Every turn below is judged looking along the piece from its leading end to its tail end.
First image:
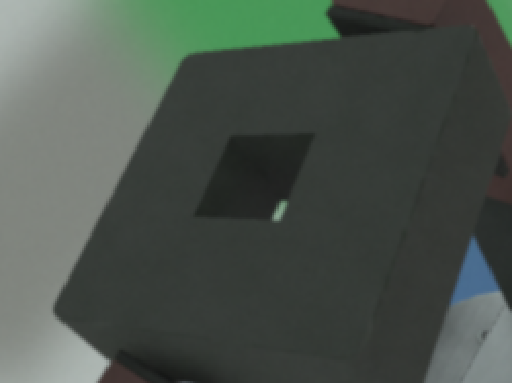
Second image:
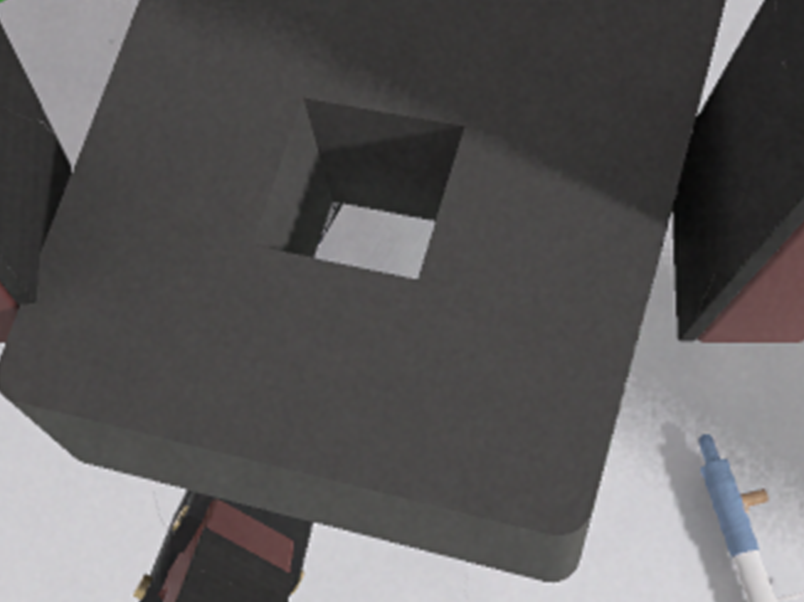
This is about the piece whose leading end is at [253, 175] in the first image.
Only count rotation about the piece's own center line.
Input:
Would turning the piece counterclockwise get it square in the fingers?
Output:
No
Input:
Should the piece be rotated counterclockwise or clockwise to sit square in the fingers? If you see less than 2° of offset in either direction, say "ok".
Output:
Clockwise
